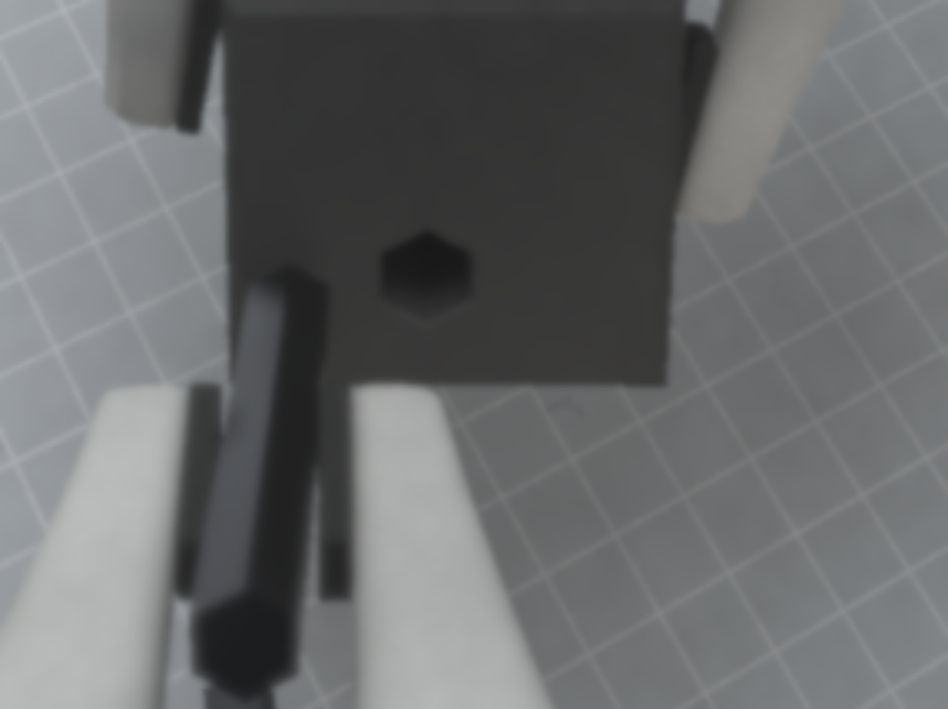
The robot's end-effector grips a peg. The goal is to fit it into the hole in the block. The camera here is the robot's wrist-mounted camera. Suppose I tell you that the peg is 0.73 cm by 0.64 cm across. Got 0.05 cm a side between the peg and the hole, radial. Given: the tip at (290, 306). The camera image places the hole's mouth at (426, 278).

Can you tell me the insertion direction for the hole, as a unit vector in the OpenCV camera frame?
[0.03, -0.31, 0.95]
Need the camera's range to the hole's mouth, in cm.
17.8 cm
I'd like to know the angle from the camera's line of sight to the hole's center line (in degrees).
30
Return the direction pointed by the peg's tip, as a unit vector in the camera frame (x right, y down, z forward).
[0.05, -0.20, 0.98]
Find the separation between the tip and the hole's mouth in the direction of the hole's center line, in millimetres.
3.6
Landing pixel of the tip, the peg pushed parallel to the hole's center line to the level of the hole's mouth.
(291, 283)
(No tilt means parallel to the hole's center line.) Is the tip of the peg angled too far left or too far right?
Too far right
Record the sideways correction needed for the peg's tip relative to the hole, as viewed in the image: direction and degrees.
Left, 2°
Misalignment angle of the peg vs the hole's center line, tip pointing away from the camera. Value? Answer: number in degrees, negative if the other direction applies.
7
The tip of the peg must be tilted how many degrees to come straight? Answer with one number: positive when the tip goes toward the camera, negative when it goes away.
+7°
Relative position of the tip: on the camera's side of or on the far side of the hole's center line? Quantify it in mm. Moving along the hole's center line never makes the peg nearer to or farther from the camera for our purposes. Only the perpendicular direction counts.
0.4 mm to the far side
